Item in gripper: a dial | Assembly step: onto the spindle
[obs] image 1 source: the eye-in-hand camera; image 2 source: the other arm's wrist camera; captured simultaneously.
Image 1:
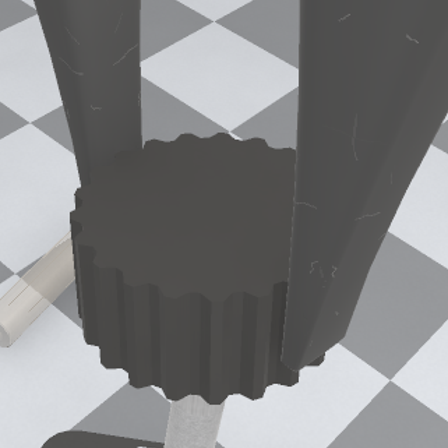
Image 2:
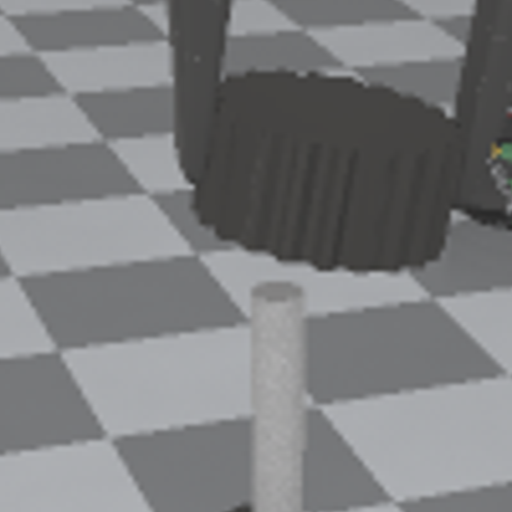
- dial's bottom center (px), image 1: [208, 305]
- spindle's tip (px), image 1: [199, 393]
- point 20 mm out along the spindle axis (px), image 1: [218, 297]
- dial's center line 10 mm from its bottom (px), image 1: [209, 247]
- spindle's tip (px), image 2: [277, 291]
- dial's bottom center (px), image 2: [318, 225]
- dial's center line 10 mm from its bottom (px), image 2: [330, 155]
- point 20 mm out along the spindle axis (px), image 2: [277, 154]
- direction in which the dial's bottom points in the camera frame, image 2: [-0.19, 0.92, 0.33]
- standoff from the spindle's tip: 11.0 mm
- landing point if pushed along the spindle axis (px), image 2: [317, 300]
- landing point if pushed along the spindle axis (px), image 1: [199, 356]
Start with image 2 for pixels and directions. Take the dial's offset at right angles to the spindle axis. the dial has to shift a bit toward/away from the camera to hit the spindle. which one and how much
away, 3.1 mm
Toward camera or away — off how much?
3.1 mm toward the camera.
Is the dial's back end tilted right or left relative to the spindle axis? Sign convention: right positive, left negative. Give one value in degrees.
9
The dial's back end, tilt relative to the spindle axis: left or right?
right
